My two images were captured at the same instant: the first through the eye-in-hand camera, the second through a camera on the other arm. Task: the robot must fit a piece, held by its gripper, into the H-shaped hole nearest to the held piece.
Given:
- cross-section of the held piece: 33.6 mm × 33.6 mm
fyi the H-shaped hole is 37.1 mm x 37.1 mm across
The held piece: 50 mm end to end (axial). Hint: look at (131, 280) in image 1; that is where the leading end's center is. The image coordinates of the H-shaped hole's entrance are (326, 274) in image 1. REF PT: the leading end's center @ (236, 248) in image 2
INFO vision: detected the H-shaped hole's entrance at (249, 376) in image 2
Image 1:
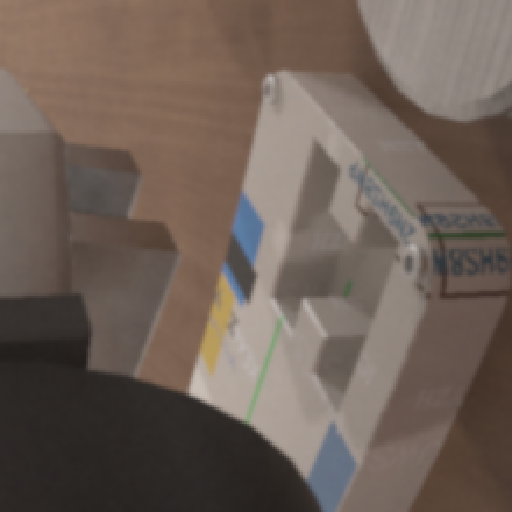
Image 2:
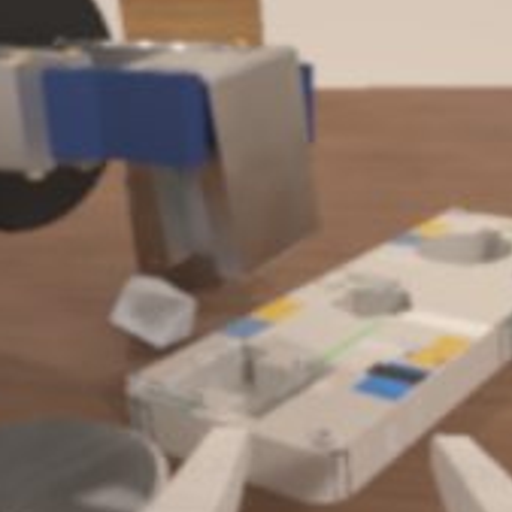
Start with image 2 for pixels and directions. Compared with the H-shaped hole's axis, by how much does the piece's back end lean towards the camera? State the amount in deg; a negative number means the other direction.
4
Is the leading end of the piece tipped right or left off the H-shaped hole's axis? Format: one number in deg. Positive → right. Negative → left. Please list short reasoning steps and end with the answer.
Leading end at (236, 248)
50 mm back along its center line: (201, 58)
If it were straight, that would be at (216, 54)
The difference has a component of 15.9 px left
At about 4.11 px/mm, that's 15.9 / 4.11 = 3.9 mm
Its back end leans asin(3.9 / 50) = 4° that way, so its leading end points right
=> 4
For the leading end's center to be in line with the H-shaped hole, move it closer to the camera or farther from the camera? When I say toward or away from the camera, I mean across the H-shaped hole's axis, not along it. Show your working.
Image 2: leading end at (236, 248), H-shaped hole at (249, 376)
Image 1: leading end at (131, 280), H-shaped hole at (326, 274)
Let g be the gap along the axis, d the offset away from image 2's camera, and s the offset to the right in image 2
s ≈ -0.1 mm
In image 2 it looks 35.2 mm out along the axis: 0.9 g + 0.43 d = 35.2
In image 1 it looks 0.7 mm across the axis (down is positive): 0.99 d + 0.13 s = 0.7
Solving: g = 38.8 mm, d = 0.7 mm
=> Closer
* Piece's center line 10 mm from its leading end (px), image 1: (77, 274)
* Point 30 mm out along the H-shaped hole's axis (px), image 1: (178, 276)
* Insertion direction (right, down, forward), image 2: [0.03, 0.89, 0.45]
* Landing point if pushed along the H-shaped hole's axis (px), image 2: (248, 375)
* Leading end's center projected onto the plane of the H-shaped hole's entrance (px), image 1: (327, 278)
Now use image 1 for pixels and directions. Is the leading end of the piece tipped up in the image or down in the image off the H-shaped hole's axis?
Down
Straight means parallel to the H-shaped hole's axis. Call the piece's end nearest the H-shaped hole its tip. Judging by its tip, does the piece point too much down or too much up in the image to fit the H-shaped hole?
down
